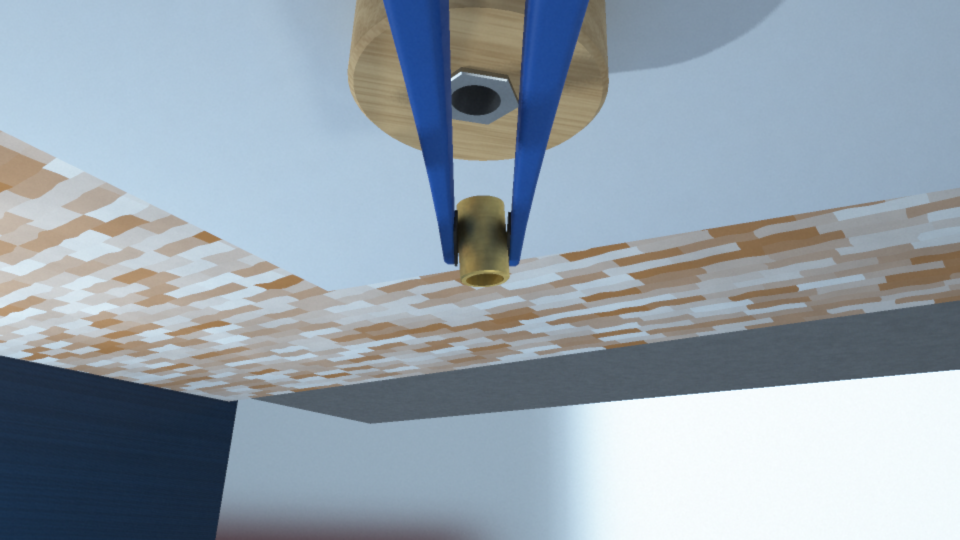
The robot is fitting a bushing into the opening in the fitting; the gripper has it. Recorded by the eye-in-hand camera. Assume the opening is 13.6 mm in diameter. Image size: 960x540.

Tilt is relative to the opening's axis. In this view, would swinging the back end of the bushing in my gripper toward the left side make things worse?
No
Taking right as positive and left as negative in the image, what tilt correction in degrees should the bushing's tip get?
5°
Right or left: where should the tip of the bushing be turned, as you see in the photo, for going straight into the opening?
right
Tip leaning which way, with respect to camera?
Toward the camera.
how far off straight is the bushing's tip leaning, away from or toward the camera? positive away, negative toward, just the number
-2°
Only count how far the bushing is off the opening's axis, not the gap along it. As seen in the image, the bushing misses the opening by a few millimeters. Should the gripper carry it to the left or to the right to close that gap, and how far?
To the left, 2.3 mm
